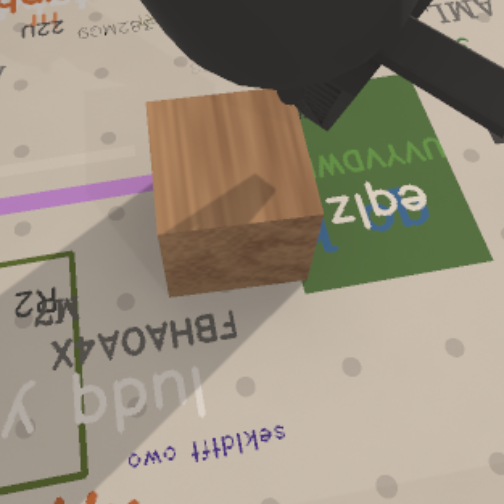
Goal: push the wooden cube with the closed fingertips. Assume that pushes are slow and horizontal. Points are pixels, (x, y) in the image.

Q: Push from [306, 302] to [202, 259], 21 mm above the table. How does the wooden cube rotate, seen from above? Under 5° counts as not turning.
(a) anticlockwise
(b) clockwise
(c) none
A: b

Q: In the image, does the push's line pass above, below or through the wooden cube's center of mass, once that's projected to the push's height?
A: Below it

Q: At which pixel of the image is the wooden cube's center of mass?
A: [229, 193]

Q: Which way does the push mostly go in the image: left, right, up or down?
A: left
